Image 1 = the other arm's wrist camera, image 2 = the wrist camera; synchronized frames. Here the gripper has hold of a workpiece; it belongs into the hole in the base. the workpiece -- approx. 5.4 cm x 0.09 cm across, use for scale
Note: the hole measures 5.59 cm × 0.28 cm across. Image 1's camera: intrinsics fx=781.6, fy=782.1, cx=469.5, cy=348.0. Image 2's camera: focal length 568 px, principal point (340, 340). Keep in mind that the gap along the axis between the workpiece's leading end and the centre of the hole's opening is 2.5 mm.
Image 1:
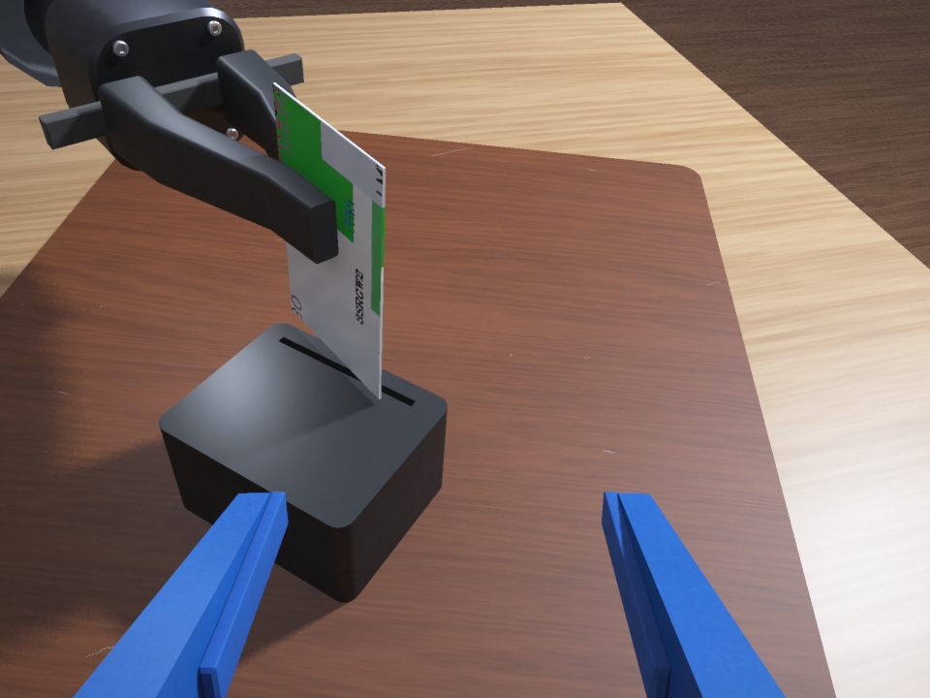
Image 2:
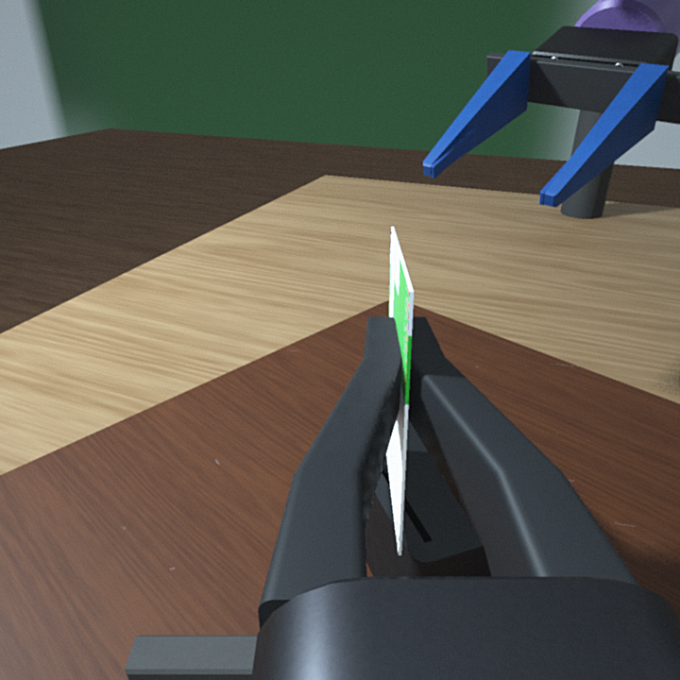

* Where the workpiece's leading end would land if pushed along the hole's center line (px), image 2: (392, 499)
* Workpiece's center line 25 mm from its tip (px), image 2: (394, 434)
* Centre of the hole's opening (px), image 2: (392, 483)

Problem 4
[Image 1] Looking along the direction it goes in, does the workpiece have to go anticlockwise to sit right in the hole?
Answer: Yes

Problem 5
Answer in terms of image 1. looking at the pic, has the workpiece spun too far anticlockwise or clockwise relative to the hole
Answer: clockwise
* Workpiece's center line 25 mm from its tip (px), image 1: (332, 296)
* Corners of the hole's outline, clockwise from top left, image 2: (360, 438), (366, 437), (432, 540), (424, 542)
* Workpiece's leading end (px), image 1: (334, 351)
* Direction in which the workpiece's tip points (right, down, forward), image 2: [0.02, 0.89, 0.45]
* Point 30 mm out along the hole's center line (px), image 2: (396, 415)
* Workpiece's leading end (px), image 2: (392, 493)
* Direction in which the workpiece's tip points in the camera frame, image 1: [-0.09, 0.72, 0.69]
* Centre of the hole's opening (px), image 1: (344, 370)
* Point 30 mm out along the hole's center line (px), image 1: (340, 302)

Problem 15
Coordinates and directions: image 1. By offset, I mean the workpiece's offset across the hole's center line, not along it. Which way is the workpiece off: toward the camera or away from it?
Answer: Away from the camera, 7 mm.

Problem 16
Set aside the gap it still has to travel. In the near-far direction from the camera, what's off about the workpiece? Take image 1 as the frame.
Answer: It's too far from the camera.
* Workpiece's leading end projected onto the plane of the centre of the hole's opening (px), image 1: (334, 357)
